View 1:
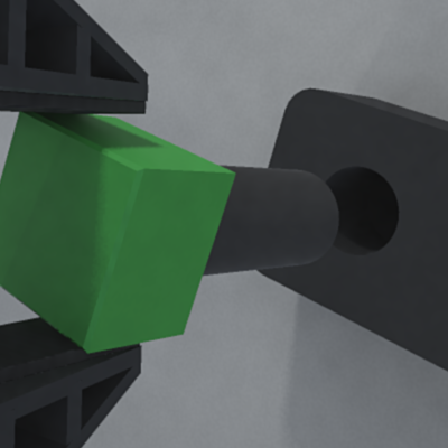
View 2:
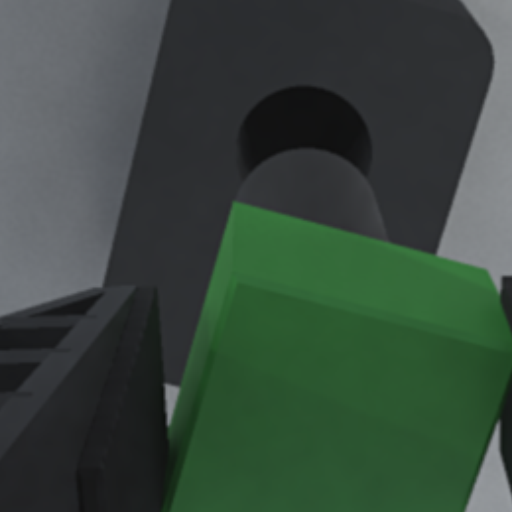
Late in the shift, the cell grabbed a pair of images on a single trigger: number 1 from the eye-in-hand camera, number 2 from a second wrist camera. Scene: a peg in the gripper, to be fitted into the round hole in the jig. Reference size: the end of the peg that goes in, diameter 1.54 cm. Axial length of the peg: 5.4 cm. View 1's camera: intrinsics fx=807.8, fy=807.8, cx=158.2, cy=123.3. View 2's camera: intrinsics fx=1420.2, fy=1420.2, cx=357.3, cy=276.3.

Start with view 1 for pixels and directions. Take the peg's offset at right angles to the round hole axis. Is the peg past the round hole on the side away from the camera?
No

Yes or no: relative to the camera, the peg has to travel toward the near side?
No

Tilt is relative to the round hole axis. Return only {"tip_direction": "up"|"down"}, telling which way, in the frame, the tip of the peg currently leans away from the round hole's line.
{"tip_direction": "down"}

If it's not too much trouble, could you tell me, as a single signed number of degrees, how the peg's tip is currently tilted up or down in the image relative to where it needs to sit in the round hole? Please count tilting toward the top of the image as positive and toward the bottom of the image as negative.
-2°
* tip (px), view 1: (296, 217)
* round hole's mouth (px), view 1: (356, 210)
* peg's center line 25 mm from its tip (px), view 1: (204, 219)
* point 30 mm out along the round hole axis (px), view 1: (269, 217)
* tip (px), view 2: (305, 219)
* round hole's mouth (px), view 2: (303, 153)
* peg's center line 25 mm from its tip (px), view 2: (317, 302)
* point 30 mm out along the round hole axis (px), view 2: (306, 228)
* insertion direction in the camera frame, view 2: [-0.04, -0.34, 0.94]
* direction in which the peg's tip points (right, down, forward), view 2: [-0.08, -0.33, 0.94]
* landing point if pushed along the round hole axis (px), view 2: (303, 161)
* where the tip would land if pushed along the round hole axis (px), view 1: (361, 211)
